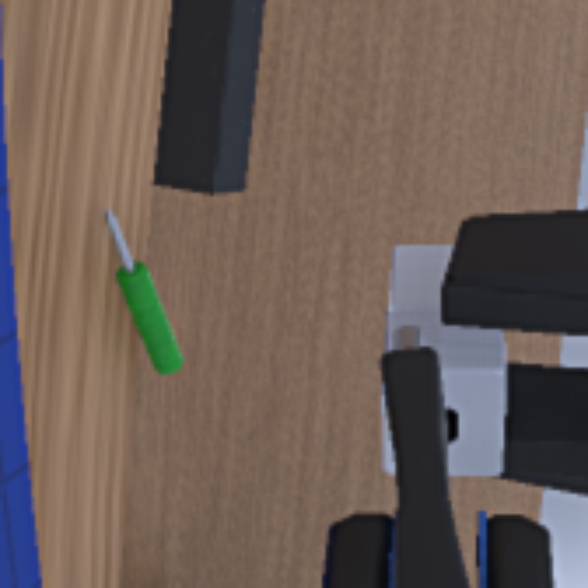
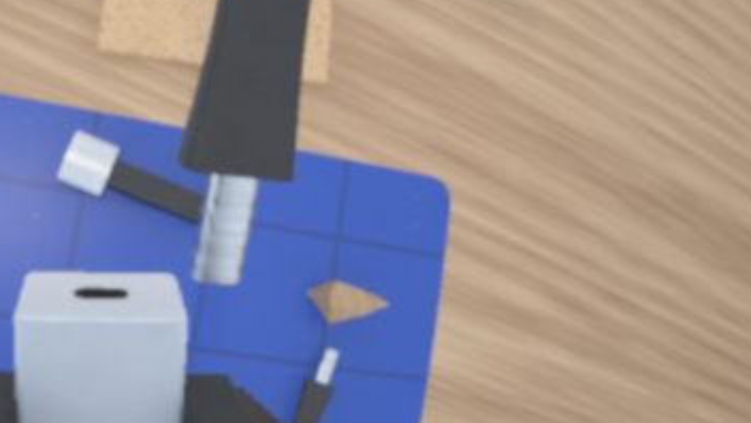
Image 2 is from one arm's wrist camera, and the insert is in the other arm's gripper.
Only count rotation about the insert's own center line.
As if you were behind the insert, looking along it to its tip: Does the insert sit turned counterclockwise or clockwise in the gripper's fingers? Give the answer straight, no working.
counterclockwise

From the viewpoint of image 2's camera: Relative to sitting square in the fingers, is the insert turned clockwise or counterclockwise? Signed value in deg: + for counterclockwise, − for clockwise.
7

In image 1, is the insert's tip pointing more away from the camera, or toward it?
away
